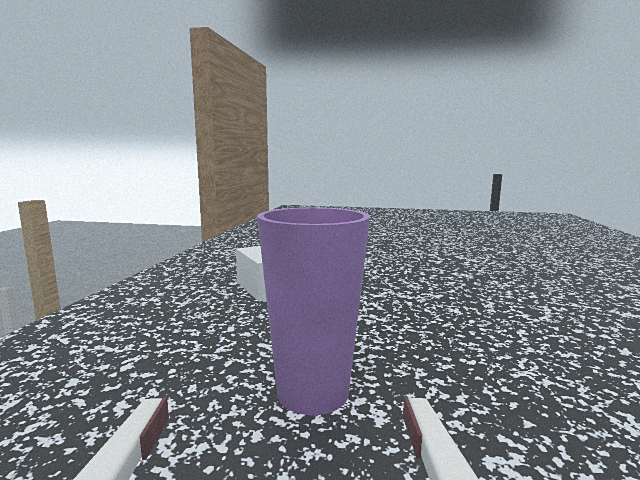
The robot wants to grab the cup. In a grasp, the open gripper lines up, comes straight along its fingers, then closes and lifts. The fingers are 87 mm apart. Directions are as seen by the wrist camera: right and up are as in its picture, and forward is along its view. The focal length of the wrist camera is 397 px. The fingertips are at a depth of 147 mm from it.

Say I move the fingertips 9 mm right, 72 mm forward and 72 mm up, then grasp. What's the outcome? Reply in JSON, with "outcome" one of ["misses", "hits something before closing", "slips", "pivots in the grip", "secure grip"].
{"outcome": "secure grip"}

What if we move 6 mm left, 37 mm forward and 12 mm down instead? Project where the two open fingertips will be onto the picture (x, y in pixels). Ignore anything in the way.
[185, 399] and [373, 399]

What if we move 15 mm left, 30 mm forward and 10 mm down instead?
[159, 401] and [354, 401]

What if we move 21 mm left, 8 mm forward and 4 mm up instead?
[122, 388] and [345, 387]

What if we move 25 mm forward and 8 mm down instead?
[190, 401] and [391, 401]
